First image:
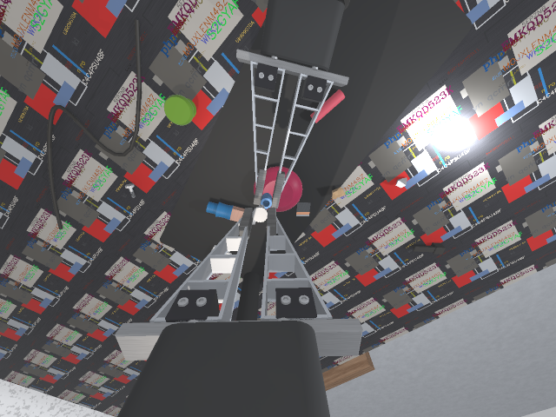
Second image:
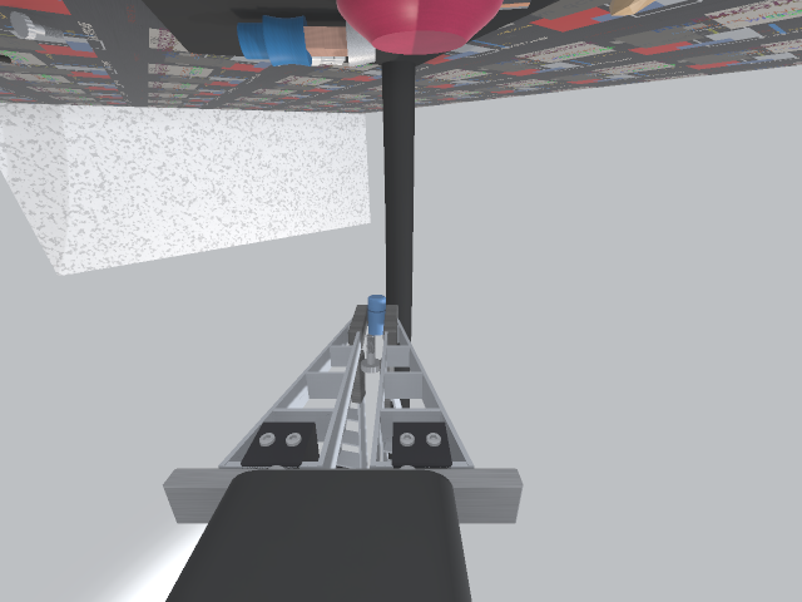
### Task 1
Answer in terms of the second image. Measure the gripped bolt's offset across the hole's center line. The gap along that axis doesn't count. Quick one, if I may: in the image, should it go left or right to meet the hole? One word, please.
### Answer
right

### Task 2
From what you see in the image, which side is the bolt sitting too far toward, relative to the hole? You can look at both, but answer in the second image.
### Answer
The left

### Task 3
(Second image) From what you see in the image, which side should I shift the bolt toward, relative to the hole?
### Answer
The right

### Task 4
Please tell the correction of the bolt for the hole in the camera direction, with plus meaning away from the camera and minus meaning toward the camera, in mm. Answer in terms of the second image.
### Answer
-4 mm

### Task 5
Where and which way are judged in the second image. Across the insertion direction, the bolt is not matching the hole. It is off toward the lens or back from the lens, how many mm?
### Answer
Back from the lens, 4 mm.

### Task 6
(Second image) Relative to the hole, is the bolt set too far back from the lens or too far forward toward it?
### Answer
Too far back from the lens, 4 mm.
